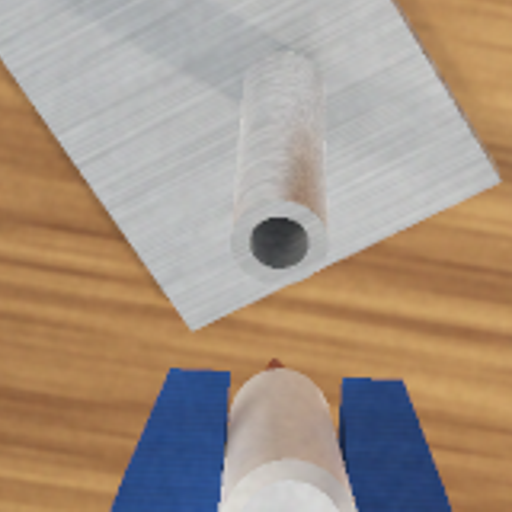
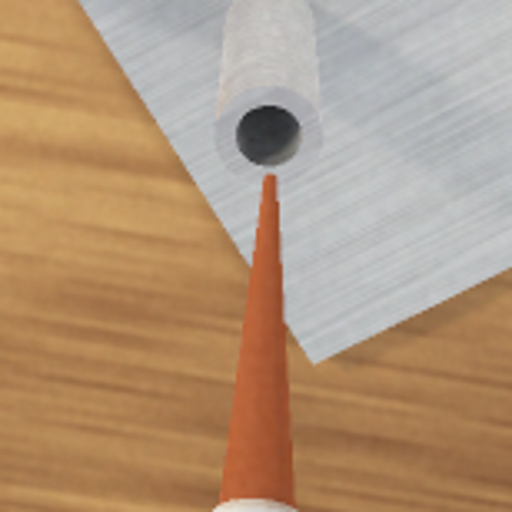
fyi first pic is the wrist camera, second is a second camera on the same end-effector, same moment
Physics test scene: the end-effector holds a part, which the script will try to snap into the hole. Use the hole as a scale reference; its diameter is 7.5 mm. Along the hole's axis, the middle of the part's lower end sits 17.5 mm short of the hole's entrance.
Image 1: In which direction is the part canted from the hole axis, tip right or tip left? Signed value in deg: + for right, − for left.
-1

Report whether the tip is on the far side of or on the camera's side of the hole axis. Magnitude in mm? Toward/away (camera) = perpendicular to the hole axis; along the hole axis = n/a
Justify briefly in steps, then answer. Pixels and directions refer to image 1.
Image 1: tip at (274, 364), hole at (279, 243)
Image 2: tip at (270, 177), hole at (268, 136)
Let g be the gap along the axis, d the offset away from image 1's camera, and s the offset to the right in image 1
s ≈ -0.1 mm
In image 1 it looks 12.9 mm out along the axis: 0.59 g + 0.81 d = 12.9
In image 2 it looks 4.0 mm out along the axis: 0.4 g - 0.91 d - 0.02 s = 4.0
Solving: g = 17.4 mm, d = 3.3 mm
Answer: 3.3 mm to the far side

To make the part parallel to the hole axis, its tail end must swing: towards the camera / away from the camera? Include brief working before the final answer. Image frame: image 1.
If it were straight, the part would be seen about 40° from end-on
It's seen about 8° from end-on
Its tail end leans 40 - 8 = 32° towards the camera, so its tip points away from the camera
Answer: Away
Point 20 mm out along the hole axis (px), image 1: (276, 356)
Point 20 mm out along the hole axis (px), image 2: (268, 218)
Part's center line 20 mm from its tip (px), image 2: (262, 366)
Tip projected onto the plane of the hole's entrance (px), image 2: (270, 109)
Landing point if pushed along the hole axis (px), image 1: (277, 265)
